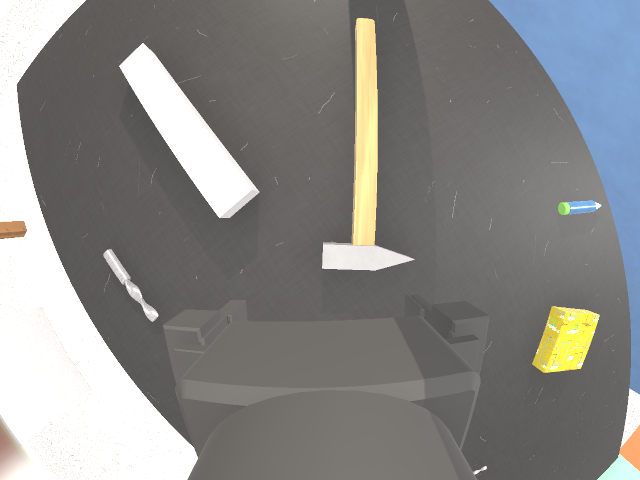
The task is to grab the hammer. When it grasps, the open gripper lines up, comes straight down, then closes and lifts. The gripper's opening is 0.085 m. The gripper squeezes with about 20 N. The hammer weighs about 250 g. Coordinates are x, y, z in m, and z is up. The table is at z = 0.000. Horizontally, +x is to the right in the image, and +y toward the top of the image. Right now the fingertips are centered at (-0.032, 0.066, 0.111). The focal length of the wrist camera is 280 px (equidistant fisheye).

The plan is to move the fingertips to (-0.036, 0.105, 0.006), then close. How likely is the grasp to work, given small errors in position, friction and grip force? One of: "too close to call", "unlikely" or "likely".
unlikely

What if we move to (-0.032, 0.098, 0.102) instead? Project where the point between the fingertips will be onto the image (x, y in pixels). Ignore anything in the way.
(326, 257)

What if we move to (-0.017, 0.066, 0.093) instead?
(351, 308)

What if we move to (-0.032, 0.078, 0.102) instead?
(326, 293)

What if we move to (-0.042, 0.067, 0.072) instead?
(311, 297)
